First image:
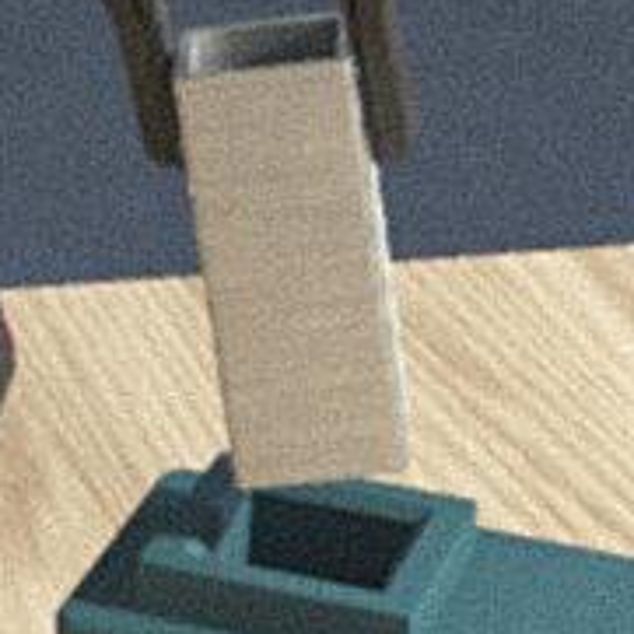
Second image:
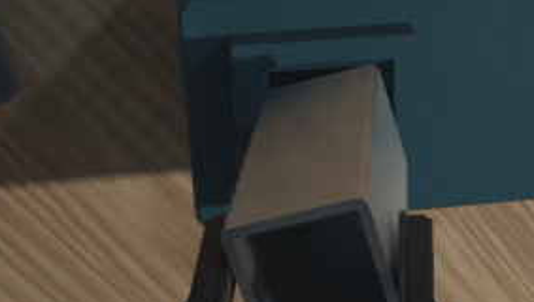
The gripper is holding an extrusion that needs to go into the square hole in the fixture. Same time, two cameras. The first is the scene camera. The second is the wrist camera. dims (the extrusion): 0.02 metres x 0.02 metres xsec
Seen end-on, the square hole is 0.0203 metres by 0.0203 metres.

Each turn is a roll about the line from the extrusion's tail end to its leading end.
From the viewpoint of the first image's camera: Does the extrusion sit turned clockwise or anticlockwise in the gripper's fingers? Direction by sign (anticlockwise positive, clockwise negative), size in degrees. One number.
15
